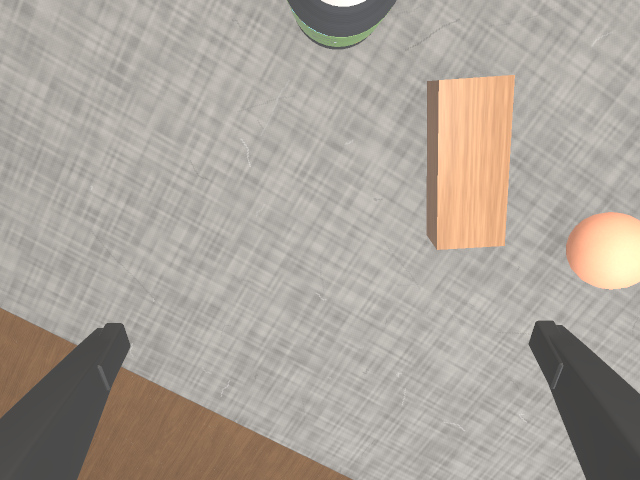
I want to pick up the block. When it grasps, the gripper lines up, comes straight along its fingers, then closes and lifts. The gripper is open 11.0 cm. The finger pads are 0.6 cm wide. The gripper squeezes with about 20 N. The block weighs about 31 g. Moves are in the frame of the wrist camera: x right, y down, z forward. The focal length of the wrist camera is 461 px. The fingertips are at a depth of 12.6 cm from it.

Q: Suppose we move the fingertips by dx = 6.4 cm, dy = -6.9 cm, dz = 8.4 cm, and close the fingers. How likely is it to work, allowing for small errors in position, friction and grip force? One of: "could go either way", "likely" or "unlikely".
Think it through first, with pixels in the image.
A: Open fingertips: (343, 145) and (586, 142)
Their height above the table: 0.9 cm
Way in: clear.
The fingers overlap it by 1.5 cm from their tips.
Width at the pads: 3.0 cm
Once gripped, the pads press on it head-on.
Weight: about 31 g
Center of mass: (465, 163)
The pads can hold that.
Answer: likely
